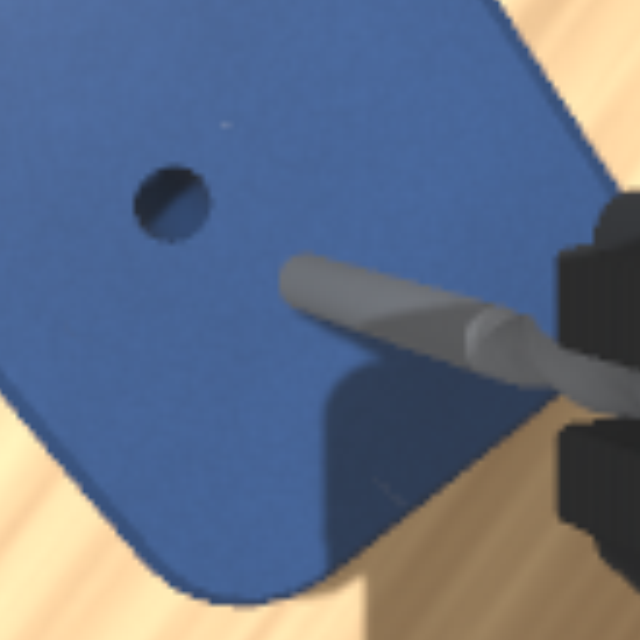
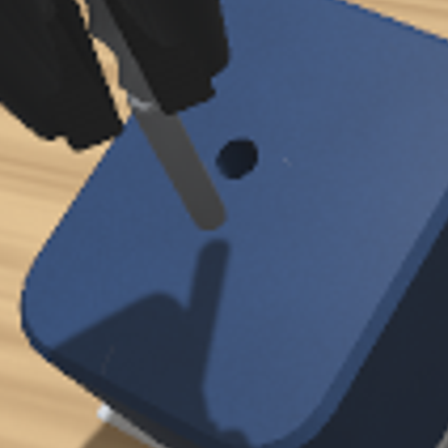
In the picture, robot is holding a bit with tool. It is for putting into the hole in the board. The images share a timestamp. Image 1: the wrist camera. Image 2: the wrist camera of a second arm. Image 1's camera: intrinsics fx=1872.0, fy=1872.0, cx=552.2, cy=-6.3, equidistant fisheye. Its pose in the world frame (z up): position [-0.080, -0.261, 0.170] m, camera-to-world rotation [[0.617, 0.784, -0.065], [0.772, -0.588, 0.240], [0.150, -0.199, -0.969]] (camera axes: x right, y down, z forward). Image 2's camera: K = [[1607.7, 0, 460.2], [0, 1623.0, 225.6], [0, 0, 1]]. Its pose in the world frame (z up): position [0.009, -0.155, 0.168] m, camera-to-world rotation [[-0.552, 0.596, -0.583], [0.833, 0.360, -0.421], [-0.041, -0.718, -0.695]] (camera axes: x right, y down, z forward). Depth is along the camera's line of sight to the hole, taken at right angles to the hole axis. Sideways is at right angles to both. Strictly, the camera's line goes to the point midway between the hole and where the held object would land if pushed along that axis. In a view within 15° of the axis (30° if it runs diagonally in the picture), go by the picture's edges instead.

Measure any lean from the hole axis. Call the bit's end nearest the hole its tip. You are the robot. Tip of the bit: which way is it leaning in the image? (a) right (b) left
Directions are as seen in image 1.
b
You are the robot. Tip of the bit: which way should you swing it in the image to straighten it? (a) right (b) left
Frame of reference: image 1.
a
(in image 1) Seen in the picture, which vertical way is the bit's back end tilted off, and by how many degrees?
Up, 8°
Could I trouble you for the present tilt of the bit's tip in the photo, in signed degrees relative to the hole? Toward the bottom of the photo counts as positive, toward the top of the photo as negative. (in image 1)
+8°
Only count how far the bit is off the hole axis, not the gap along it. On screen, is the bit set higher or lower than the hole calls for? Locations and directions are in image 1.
lower
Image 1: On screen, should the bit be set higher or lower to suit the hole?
higher
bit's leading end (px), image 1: (303, 281)
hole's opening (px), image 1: (172, 204)
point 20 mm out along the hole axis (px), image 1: (238, 285)
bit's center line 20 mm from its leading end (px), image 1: (427, 320)
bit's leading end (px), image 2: (210, 216)
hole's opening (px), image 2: (237, 158)
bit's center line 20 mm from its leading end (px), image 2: (167, 136)
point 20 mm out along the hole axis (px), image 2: (167, 72)
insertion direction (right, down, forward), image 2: [0.26, 0.42, 0.87]
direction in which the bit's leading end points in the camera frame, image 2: [0.08, 0.40, 0.91]
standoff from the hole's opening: 4.1 mm
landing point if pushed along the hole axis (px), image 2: (224, 231)
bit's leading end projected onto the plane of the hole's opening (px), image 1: (288, 265)
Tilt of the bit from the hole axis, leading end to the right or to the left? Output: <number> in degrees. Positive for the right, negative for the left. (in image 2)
-7
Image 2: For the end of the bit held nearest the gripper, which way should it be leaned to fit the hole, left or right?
left
